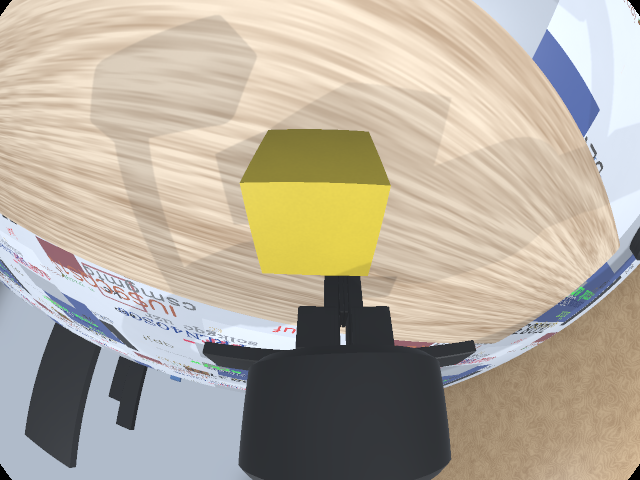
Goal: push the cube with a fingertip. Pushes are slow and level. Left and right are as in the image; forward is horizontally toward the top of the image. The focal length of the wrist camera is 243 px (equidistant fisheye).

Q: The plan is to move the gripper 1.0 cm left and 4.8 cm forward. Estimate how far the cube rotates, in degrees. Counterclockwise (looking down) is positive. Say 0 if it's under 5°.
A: 0
